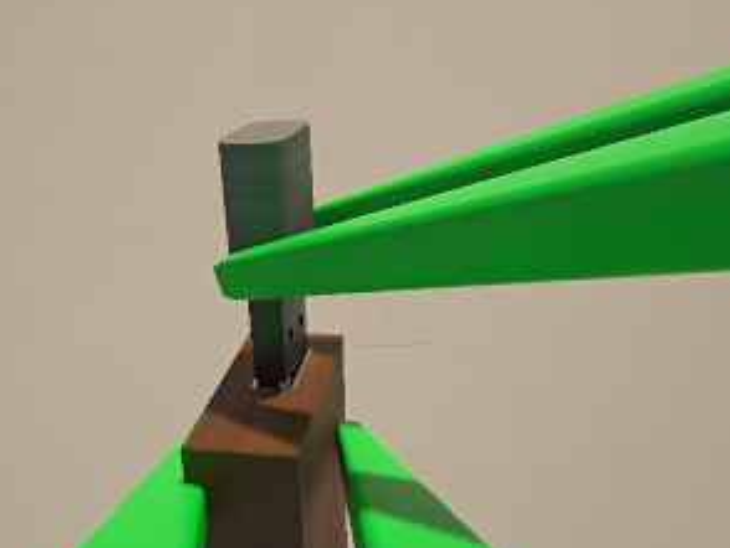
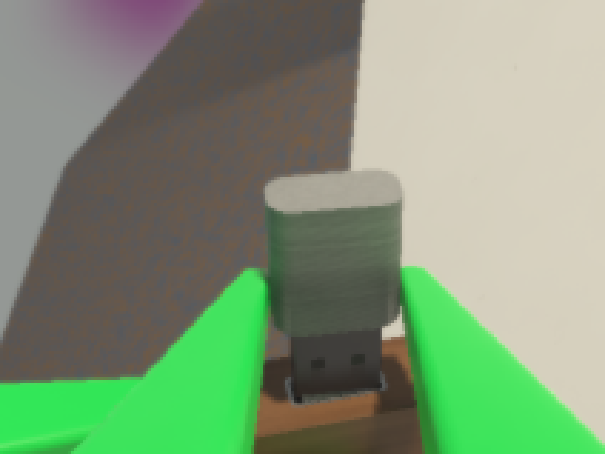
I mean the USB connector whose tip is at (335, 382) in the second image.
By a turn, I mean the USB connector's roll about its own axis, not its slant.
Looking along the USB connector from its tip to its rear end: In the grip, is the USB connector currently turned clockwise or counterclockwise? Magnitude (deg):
clockwise, 8.1°
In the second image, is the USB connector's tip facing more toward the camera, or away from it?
away
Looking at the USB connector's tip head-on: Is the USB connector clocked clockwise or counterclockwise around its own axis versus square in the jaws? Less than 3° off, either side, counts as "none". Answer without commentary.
clockwise
